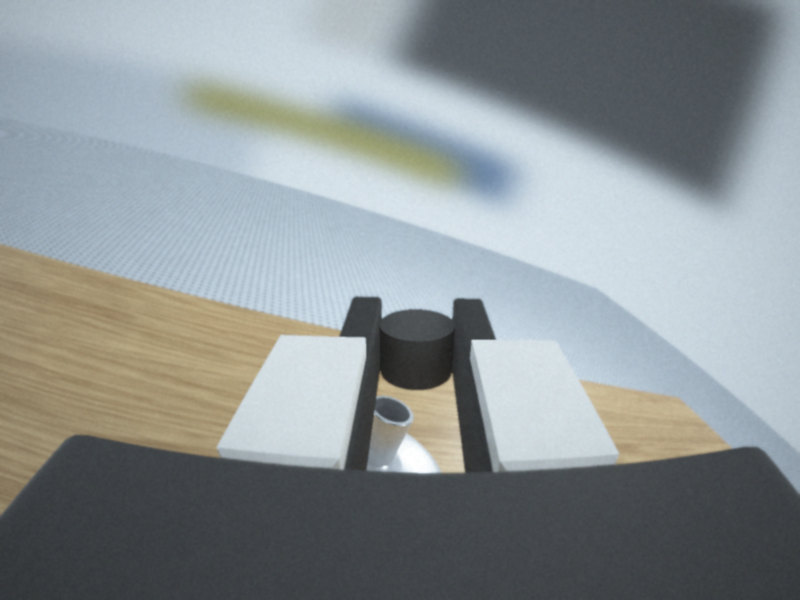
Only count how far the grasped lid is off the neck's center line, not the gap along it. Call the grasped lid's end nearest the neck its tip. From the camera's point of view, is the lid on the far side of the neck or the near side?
The near side

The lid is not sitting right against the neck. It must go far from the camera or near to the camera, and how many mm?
Far from the camera, by 2 mm.

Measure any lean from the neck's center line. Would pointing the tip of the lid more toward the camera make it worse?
No

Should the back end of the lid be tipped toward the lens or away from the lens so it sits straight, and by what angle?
Away from the lens, 6°

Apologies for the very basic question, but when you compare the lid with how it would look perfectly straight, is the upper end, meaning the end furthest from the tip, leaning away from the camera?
No

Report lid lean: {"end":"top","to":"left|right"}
{"end":"top","to":"left"}

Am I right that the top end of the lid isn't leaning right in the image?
Yes

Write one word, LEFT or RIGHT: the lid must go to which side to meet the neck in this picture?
LEFT

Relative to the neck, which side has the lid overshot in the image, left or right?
Right
